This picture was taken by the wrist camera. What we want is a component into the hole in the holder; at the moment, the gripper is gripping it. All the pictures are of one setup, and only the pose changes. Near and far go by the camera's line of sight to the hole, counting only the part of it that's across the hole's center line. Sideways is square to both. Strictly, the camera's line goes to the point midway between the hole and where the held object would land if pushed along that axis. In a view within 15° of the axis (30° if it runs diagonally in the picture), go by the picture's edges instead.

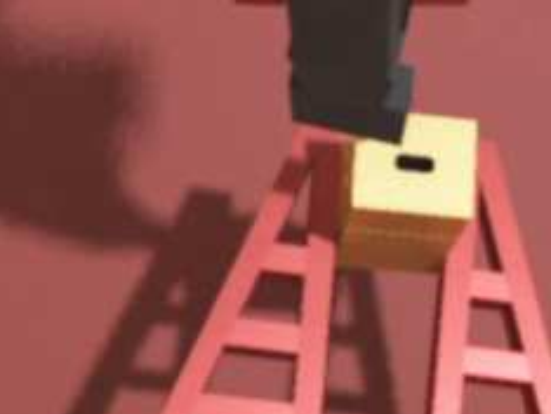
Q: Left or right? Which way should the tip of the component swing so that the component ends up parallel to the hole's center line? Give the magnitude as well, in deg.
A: Left, 7.0 deg
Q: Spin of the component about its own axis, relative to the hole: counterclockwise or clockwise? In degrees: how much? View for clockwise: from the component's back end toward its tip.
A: Clockwise, 10.1 deg
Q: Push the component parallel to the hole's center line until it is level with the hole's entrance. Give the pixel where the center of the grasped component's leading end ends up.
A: (346, 154)

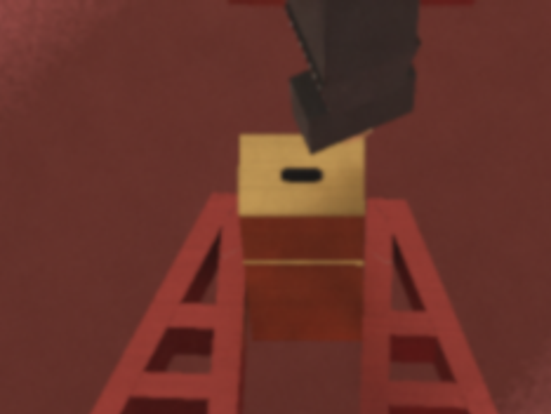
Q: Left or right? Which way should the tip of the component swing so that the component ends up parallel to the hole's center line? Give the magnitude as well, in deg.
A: Left, 0.8 deg
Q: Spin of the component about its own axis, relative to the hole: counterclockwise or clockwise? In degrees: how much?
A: Counterclockwise, 23.3 deg
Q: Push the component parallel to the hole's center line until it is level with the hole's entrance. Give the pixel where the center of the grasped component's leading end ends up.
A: (353, 155)

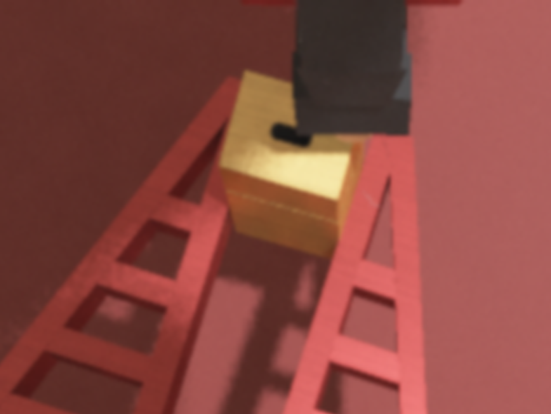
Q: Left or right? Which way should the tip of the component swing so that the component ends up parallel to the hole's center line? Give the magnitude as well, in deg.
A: 0.0 deg
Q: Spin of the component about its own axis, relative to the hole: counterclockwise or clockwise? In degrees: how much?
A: Counterclockwise, 15.7 deg
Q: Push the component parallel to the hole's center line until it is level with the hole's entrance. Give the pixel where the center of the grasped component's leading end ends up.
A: (353, 151)

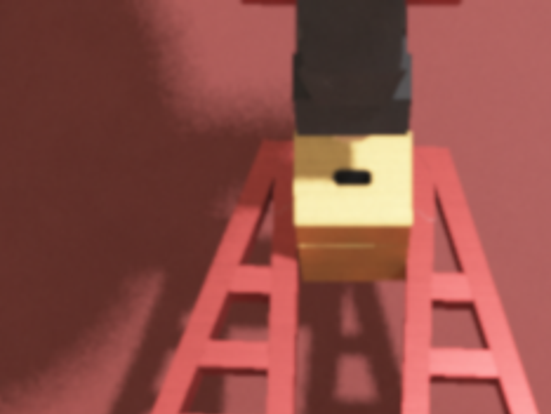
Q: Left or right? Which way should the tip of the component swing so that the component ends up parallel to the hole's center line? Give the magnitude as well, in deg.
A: 0.0 deg
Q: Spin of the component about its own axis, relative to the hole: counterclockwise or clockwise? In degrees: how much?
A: 0.0 deg
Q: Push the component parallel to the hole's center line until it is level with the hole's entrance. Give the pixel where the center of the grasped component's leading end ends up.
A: (352, 178)

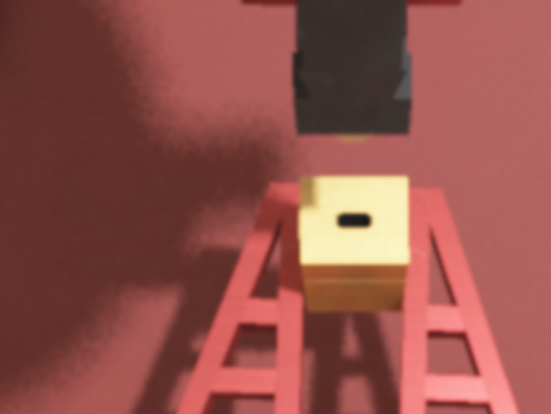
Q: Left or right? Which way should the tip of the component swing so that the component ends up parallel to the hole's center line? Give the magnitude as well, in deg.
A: 0.0 deg
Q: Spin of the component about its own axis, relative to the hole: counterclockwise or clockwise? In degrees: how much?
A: 0.0 deg
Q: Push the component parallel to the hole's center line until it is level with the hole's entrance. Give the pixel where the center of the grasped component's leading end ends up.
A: (354, 220)

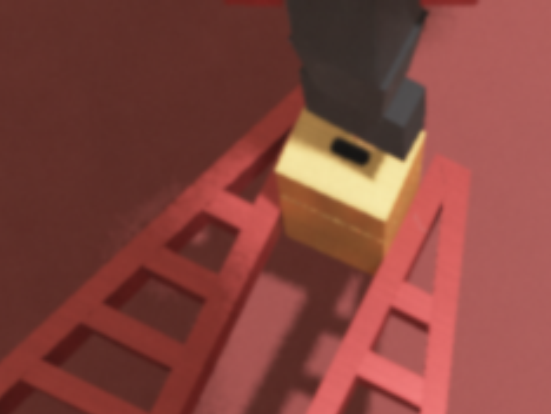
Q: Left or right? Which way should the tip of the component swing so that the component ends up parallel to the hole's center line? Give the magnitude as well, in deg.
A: Left, 2.0 deg
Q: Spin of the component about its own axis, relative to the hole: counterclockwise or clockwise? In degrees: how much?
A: Clockwise, 4.4 deg
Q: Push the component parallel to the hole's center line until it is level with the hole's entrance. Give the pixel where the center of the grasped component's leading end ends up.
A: (367, 166)

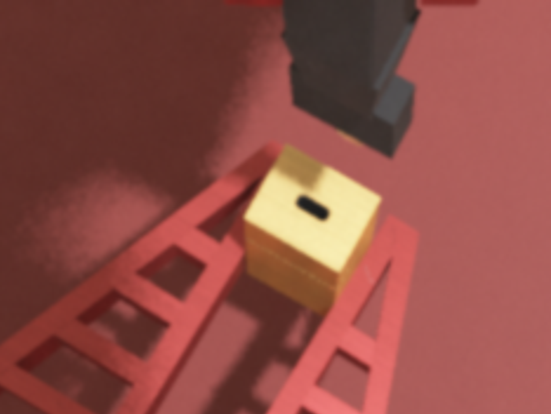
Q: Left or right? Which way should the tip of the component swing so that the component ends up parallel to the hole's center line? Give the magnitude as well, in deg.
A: Left, 3.5 deg
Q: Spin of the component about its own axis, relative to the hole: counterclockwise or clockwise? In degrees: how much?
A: Counterclockwise, 0.5 deg
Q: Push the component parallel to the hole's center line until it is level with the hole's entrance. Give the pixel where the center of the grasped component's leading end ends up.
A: (340, 220)

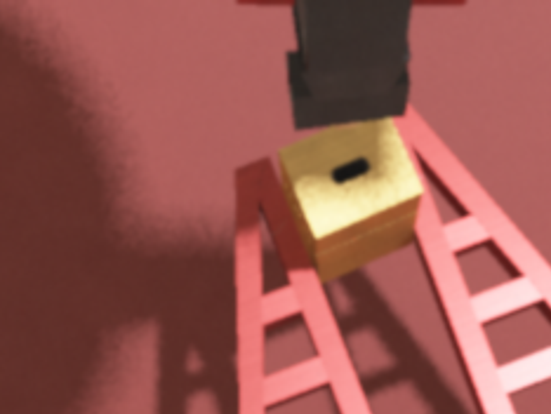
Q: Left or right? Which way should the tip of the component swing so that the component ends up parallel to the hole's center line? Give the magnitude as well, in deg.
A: 0.0 deg
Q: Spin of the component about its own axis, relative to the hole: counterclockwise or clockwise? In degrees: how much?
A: Clockwise, 15.6 deg
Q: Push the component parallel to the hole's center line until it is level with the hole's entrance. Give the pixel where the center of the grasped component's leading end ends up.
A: (345, 158)
